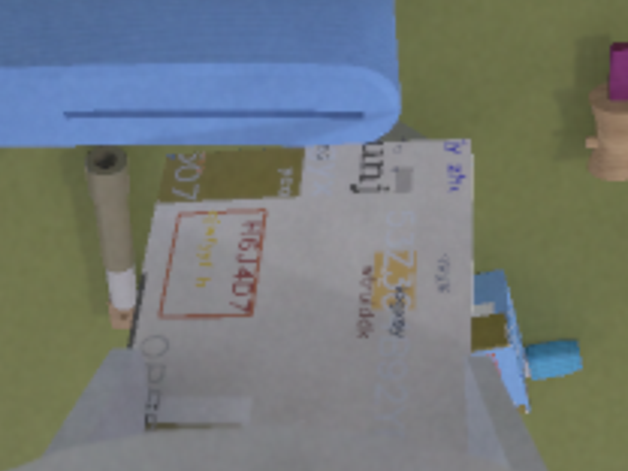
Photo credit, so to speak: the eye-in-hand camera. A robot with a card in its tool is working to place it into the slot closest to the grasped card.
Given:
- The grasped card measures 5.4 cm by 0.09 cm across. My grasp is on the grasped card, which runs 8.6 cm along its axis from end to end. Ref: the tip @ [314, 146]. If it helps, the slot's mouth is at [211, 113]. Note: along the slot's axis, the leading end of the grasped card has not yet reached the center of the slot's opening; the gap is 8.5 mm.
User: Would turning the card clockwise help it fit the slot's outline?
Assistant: Yes.
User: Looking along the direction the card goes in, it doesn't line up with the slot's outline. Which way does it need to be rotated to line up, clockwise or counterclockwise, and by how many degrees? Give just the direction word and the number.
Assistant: clockwise 11.7
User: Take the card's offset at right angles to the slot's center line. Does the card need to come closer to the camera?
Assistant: No.
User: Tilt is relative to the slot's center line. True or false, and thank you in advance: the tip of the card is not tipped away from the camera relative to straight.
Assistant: True
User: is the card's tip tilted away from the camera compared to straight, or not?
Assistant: no
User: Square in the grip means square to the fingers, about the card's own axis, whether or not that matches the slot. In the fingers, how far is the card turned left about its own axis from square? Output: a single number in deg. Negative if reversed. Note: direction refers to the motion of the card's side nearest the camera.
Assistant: 11.9
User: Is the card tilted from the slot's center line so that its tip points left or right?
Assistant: Right
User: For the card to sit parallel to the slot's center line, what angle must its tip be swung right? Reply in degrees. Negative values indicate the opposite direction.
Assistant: -3.4
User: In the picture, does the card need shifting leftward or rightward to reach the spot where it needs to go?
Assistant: It needs shifting leftward.
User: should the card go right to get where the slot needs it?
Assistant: no
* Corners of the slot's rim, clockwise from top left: [66, 111], [361, 111], [360, 119], [67, 118]
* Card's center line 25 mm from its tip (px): [299, 272]
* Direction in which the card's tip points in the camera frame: [0.08, -0.88, 0.47]
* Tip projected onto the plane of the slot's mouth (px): [315, 112]
